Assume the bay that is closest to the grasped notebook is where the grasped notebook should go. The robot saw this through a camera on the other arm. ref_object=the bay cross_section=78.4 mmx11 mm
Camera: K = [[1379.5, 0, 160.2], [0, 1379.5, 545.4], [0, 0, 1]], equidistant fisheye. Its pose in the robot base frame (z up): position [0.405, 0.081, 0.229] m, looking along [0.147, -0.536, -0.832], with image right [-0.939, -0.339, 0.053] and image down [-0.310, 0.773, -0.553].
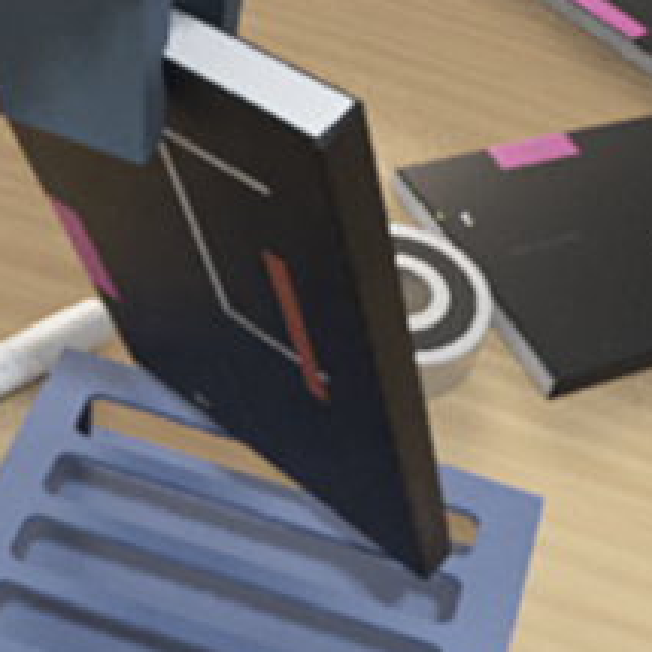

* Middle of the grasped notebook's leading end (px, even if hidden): [283, 449]
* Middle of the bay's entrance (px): [276, 472]
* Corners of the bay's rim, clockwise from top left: [91, 390], [482, 515], [470, 560], [69, 431]
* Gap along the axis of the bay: 8 mm
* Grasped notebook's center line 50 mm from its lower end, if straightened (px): [322, 251]
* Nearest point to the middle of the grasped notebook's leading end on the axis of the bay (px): [281, 444]
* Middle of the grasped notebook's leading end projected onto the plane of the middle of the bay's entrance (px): [277, 477]
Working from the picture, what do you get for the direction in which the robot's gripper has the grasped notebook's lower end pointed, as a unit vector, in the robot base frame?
[-0.25, -0.23, -0.94]
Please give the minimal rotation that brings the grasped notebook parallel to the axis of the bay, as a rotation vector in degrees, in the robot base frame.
[13, -15, 0]
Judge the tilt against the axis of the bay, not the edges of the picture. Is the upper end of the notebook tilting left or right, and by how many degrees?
Left, 16 degrees
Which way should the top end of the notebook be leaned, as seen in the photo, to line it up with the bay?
Right
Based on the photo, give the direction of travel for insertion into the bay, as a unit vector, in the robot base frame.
[0.00, 0.00, -1.00]
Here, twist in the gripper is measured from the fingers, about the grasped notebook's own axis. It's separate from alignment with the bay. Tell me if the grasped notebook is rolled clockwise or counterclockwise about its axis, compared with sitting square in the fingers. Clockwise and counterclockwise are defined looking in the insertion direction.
Clockwise
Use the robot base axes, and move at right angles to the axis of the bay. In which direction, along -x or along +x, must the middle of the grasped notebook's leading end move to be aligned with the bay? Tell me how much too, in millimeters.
+x, 1 mm
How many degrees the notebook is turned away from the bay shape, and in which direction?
27° clockwise
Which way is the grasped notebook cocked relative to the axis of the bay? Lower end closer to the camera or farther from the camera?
Farther
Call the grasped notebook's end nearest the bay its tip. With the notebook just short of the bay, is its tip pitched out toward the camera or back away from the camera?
Back away from the camera
